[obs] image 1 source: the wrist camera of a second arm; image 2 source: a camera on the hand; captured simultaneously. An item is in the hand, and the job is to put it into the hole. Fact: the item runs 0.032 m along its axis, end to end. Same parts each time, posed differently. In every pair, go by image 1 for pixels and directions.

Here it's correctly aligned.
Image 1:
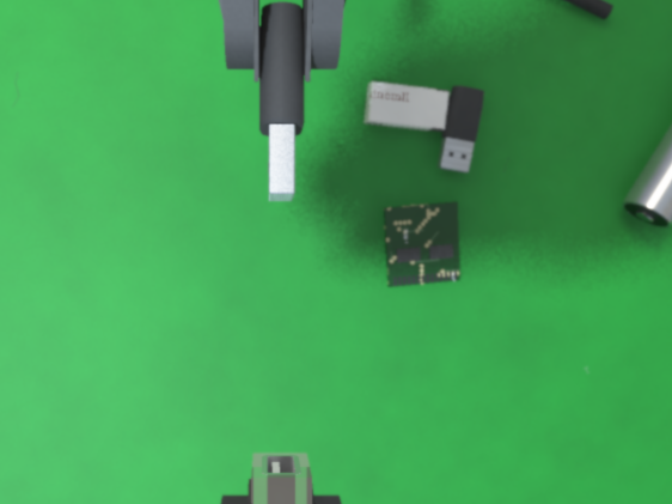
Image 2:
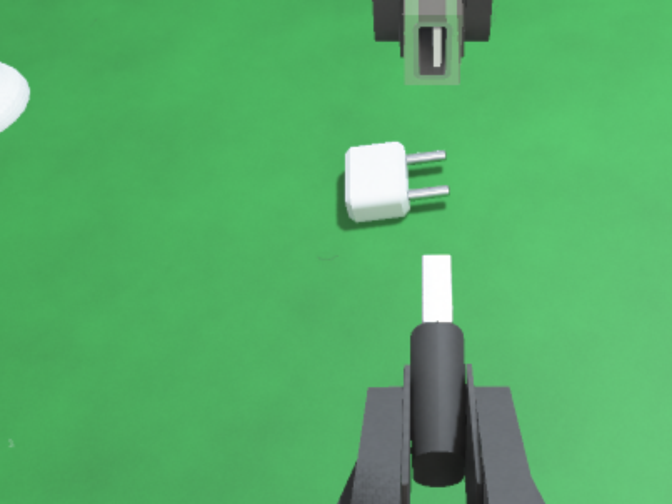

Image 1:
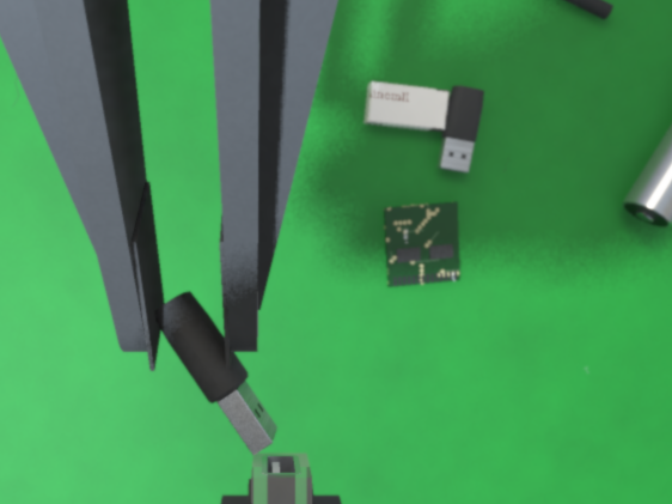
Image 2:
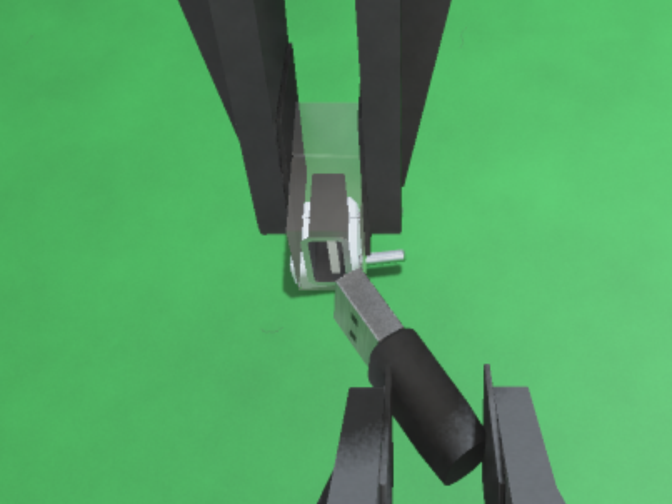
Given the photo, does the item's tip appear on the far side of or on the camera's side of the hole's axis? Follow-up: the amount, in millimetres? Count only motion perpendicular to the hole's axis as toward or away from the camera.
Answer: far side, 3 mm

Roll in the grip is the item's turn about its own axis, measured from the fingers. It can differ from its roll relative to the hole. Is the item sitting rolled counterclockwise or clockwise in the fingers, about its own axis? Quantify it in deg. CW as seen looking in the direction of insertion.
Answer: clockwise, 7°

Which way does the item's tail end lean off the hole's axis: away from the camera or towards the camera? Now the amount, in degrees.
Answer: away, 1°

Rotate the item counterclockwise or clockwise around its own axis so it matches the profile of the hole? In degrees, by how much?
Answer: counterclockwise, 6°
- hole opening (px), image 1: (280, 464)
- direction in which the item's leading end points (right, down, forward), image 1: [0.56, 0.83, 0.04]

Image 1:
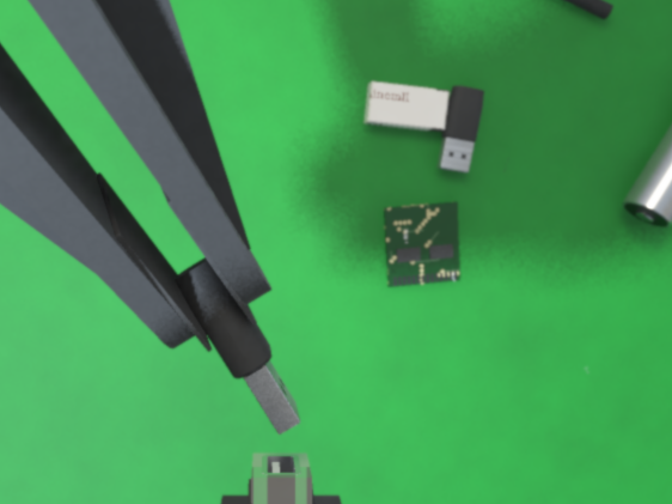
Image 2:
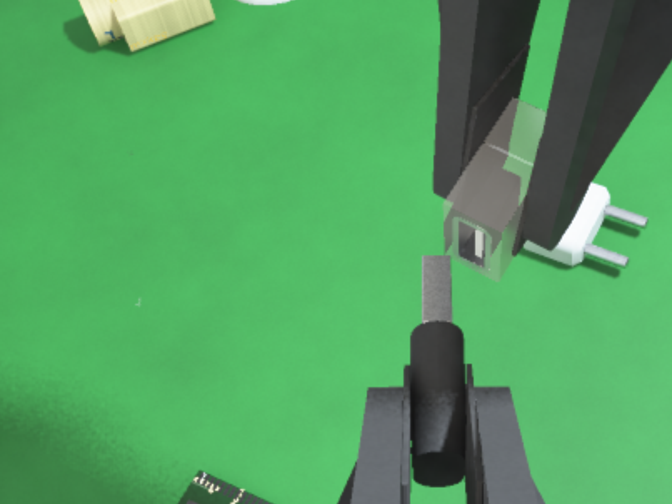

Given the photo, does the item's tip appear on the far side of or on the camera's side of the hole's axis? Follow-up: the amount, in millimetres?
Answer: camera's side, 4 mm

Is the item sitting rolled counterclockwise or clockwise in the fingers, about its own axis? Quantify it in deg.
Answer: 0°

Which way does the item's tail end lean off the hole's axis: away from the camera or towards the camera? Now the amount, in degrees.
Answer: towards, 9°

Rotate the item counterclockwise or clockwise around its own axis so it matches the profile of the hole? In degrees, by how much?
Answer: 0°
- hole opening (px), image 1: (280, 464)
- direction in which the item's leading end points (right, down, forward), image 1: [0.51, 0.84, 0.19]
